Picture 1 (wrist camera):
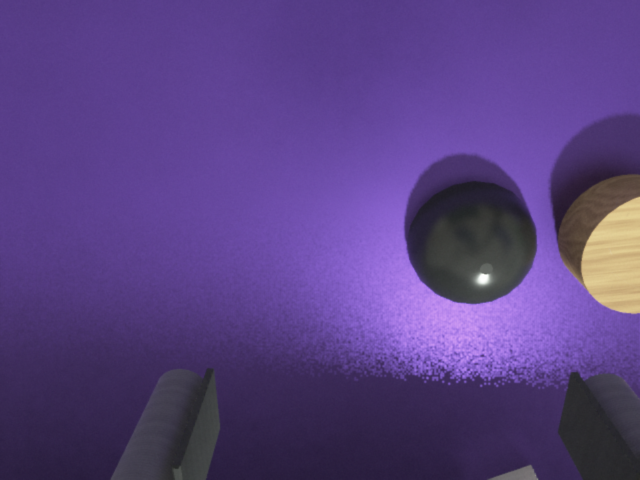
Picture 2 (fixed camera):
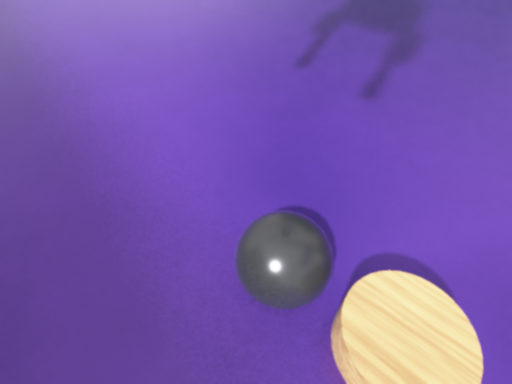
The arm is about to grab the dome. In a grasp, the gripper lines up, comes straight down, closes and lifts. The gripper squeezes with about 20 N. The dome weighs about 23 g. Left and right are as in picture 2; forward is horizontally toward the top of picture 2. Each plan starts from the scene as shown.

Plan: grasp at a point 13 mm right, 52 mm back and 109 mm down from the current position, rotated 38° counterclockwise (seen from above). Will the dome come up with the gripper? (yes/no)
no

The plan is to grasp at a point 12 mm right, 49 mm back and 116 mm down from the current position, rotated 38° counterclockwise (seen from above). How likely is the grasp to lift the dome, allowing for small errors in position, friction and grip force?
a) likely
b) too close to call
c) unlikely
b
